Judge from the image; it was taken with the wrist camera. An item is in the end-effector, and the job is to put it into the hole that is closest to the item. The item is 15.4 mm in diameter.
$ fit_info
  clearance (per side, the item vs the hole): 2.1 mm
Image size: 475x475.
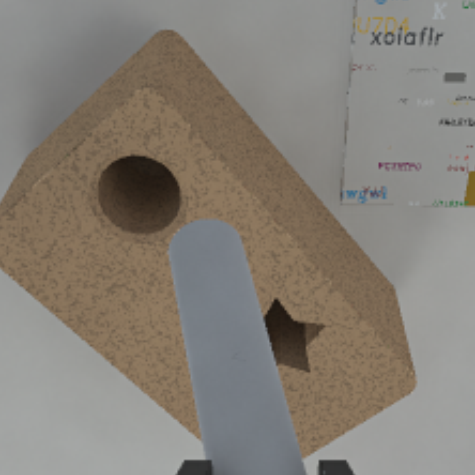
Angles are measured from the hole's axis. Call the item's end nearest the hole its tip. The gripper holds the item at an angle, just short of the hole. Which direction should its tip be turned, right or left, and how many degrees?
Right, 12.6 degrees
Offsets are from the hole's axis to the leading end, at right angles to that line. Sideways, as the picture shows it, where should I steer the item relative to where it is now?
Further left
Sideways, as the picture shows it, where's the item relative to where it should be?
Too far right
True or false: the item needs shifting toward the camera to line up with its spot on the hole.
False
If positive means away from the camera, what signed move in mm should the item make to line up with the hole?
+5.9 mm
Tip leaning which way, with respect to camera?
Toward the camera.
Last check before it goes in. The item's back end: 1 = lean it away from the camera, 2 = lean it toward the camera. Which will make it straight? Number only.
2
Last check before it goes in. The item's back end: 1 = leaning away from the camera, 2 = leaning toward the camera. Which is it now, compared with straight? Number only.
1
